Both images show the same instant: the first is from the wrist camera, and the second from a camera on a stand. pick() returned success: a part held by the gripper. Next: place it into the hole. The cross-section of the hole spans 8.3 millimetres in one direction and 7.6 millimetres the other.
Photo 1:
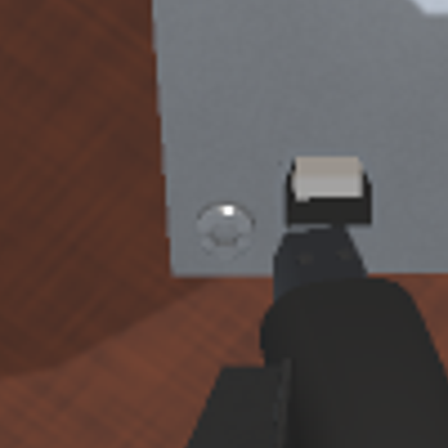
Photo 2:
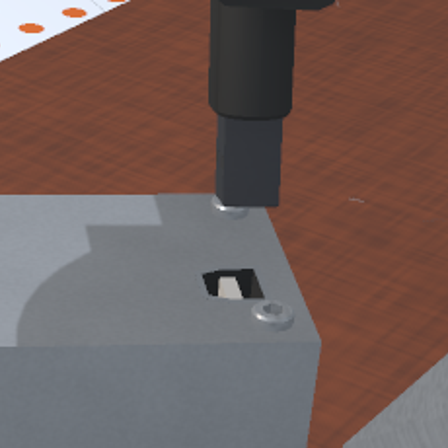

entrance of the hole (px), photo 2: (232, 284)
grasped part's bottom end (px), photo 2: (245, 200)
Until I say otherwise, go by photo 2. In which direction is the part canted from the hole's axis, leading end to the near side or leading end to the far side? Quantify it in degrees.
11.9° to the near side
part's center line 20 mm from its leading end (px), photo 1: (356, 373)
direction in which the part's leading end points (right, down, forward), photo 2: [-0.01, 0.92, 0.39]
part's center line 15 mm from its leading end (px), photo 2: (249, 87)
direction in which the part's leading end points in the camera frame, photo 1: [-0.24, -0.44, 0.87]
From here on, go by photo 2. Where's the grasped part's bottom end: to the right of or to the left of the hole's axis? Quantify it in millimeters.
0.6 mm right
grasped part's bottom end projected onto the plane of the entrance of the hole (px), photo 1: (322, 196)
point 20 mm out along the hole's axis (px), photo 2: (246, 150)
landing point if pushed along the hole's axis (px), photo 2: (236, 285)
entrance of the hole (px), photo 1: (327, 191)
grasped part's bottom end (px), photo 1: (315, 263)
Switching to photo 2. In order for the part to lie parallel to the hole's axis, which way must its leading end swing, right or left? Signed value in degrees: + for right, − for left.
-4.0
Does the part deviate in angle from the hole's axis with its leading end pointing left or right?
right
